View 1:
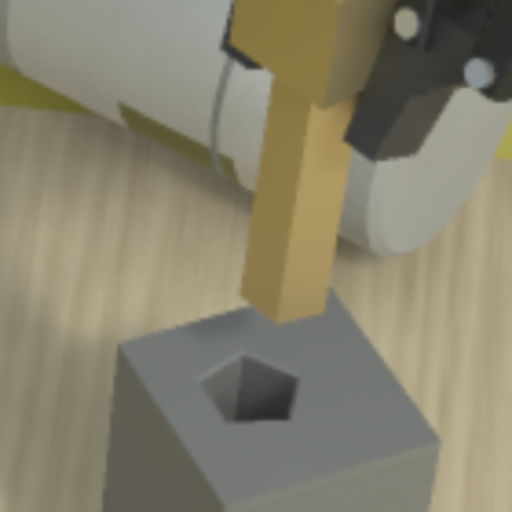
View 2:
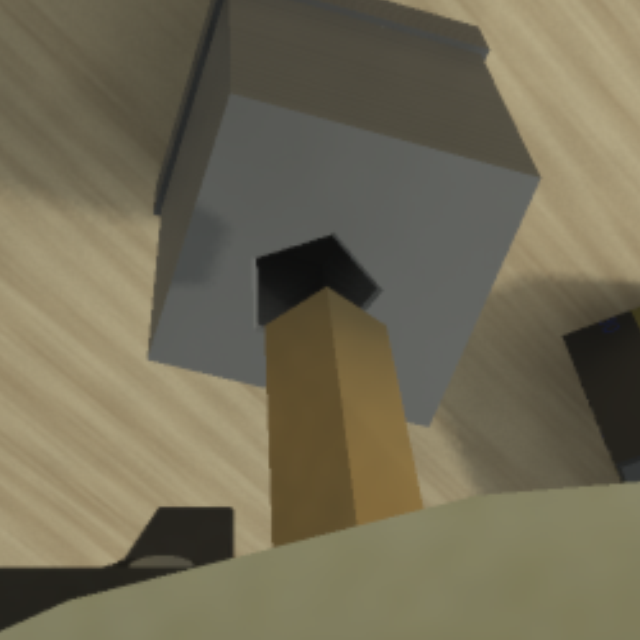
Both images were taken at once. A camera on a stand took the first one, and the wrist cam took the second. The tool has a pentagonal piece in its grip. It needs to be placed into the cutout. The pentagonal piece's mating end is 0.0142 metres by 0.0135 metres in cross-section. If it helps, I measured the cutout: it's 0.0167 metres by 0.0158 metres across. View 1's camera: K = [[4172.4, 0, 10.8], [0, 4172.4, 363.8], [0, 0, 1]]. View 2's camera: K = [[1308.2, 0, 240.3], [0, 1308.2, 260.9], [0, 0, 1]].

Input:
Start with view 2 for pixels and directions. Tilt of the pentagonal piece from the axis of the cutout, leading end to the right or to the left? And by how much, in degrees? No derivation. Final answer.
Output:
right, 0.2°
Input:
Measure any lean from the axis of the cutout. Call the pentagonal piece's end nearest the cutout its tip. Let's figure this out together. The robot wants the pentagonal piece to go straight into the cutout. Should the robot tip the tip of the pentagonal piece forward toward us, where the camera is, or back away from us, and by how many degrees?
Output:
Forward toward us, 2.5 degrees.
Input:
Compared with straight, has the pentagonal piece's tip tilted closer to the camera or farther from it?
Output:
Farther from the camera.
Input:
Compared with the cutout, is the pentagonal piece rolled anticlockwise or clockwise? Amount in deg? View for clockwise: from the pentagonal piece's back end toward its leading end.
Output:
anticlockwise, 16.5°
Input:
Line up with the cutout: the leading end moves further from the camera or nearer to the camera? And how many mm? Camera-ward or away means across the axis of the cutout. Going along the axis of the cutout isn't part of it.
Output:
further, 4 mm
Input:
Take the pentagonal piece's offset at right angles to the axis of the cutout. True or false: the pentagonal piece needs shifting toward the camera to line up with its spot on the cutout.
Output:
False
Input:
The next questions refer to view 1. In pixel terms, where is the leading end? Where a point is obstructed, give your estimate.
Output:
(283, 299)
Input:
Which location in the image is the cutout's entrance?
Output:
(251, 388)
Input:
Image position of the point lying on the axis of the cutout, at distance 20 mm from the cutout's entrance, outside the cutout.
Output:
(262, 302)
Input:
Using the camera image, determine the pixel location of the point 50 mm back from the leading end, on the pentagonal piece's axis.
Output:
(321, 62)
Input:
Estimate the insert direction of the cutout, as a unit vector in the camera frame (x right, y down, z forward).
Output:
[-0.05, 0.71, 0.70]
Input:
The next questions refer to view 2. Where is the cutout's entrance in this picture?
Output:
(311, 292)
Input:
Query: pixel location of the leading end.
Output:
(324, 338)
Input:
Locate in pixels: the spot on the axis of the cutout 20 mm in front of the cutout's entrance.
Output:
(320, 378)
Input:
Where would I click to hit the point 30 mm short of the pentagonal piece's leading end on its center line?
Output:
(342, 493)
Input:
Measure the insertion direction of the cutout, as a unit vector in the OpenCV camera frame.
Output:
[-0.01, -0.49, 0.87]
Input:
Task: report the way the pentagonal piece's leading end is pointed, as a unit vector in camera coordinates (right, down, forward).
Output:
[0.00, -0.45, 0.89]
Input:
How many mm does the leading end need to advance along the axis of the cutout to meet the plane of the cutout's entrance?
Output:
18 mm
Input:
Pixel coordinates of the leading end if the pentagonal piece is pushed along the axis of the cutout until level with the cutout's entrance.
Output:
(315, 262)
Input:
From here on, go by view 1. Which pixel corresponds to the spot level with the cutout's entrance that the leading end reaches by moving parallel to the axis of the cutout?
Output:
(272, 378)
